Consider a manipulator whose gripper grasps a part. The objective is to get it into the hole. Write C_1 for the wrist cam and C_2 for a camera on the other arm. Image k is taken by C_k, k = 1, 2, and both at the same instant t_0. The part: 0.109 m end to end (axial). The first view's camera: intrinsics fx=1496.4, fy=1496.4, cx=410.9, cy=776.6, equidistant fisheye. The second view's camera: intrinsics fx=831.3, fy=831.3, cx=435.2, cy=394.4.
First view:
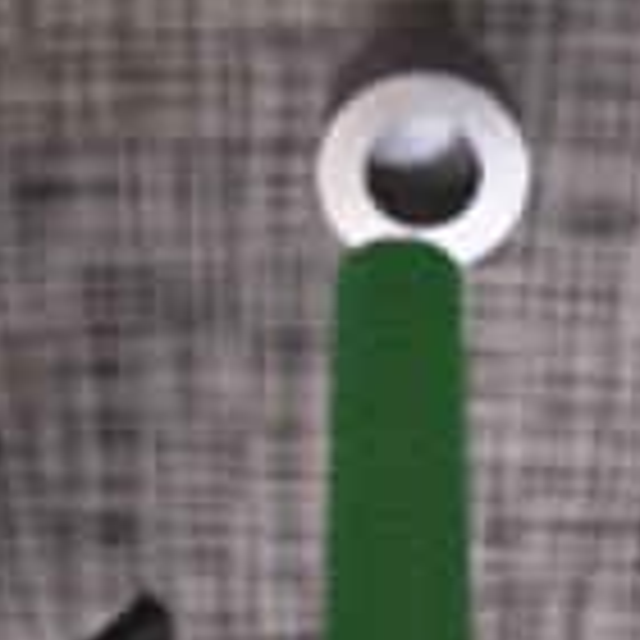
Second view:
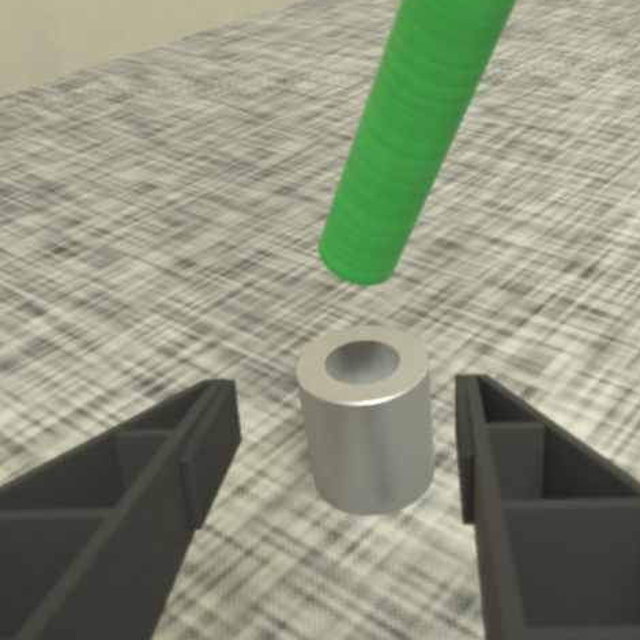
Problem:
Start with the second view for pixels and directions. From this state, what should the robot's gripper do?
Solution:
Swing the part's rear end 20 degrees left and 19 degrees farther from the camera, pivoting on its tip. Move the part 1.3 mm left and 5.8 mm farther from the camera. Then push it straight in.
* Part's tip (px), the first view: [399, 278]
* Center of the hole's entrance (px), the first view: [422, 175]
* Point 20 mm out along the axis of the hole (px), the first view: [425, 217]
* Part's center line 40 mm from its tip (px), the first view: [398, 538]
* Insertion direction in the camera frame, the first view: [-0.01, -0.64, 0.77]
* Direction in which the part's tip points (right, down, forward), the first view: [0.00, -0.92, 0.40]
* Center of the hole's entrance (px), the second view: [362, 361]
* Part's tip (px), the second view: [357, 255]
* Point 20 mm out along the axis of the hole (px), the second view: [354, 286]
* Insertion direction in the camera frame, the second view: [0.03, 0.79, 0.62]
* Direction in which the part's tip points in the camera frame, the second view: [-0.34, 0.55, 0.76]
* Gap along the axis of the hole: 30.7 mm
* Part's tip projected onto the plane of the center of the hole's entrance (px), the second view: [369, 375]
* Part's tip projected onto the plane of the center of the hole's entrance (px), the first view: [398, 206]
